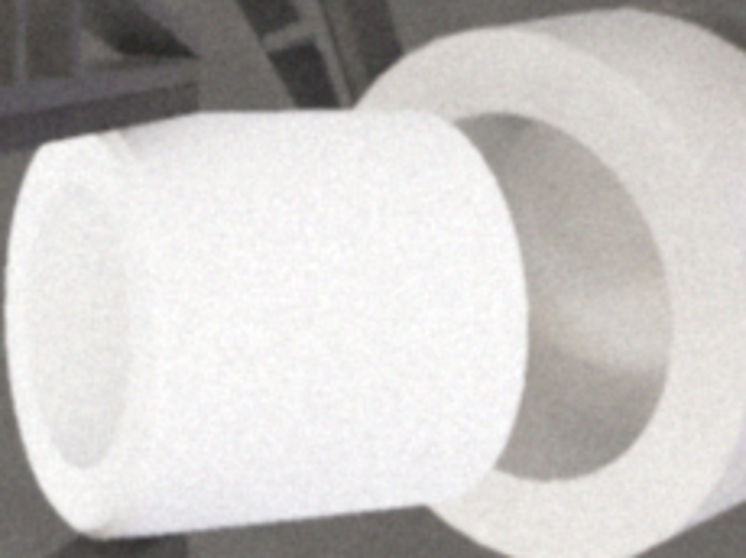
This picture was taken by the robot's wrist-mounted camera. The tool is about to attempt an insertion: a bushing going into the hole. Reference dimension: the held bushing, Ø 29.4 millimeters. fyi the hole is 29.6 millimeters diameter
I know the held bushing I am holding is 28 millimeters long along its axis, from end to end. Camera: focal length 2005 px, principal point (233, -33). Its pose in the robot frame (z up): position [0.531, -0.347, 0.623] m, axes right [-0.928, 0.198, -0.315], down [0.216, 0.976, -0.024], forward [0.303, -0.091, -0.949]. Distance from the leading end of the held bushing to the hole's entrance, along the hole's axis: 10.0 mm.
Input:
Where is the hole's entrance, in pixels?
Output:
(513, 297)

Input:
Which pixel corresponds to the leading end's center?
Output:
(415, 303)

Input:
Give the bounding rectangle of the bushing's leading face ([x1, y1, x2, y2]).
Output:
[322, 112, 524, 499]

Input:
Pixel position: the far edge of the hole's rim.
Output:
(385, 336)

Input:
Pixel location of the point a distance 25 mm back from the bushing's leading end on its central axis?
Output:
(114, 322)

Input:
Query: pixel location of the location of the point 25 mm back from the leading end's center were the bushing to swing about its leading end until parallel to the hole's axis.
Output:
(177, 375)

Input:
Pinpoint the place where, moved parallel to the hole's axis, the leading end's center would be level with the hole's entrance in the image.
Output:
(496, 278)

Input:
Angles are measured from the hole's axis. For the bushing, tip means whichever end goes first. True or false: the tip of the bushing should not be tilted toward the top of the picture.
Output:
False

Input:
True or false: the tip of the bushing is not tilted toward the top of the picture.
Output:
True

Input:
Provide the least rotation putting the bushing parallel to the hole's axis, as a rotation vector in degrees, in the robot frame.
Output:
[-8, -17, 4]

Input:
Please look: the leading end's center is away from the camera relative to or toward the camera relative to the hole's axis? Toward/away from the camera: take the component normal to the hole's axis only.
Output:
away

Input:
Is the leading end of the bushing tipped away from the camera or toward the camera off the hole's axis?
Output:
toward

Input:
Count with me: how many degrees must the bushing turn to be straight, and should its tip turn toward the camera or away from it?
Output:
15 degrees, away from the camera.

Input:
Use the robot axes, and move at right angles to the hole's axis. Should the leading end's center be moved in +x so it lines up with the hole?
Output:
no

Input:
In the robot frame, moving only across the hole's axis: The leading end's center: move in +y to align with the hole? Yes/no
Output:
yes

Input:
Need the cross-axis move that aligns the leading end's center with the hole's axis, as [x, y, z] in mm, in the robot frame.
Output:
[-1.2, 1.6, 0.7]
